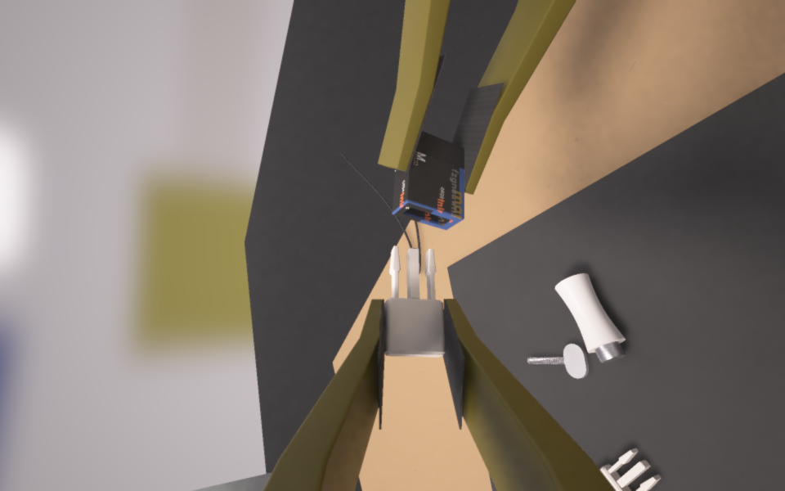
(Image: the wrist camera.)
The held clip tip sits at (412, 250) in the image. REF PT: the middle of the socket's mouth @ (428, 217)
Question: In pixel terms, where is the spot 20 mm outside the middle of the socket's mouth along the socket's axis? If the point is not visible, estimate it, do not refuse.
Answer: (426, 268)

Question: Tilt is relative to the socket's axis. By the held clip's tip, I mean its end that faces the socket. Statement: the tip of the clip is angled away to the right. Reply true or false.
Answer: false

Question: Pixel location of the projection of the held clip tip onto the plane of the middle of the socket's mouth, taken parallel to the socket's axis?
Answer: (413, 235)

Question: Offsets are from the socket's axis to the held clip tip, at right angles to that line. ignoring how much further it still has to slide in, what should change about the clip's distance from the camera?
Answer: make it closer

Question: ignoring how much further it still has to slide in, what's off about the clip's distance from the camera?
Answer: it's too far

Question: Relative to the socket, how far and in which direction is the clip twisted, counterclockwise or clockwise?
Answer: It's twisted 16° counterclockwise.

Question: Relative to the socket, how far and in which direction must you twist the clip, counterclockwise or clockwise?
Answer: Twist it 16° clockwise.

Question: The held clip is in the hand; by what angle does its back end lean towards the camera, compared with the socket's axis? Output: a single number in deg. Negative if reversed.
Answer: 0

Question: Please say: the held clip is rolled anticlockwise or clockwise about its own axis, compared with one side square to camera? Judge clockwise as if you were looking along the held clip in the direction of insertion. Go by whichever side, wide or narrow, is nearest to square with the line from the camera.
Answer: Clockwise

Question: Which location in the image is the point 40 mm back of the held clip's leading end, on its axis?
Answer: (414, 351)

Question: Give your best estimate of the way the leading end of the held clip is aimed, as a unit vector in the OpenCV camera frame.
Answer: [0.00, -0.92, 0.39]

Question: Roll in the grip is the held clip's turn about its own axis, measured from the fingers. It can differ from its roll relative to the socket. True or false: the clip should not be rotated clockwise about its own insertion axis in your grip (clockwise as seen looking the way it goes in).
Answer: True

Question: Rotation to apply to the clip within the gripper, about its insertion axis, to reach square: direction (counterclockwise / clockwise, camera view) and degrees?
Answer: counterclockwise, 11°

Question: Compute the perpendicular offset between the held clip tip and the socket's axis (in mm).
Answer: 18 mm
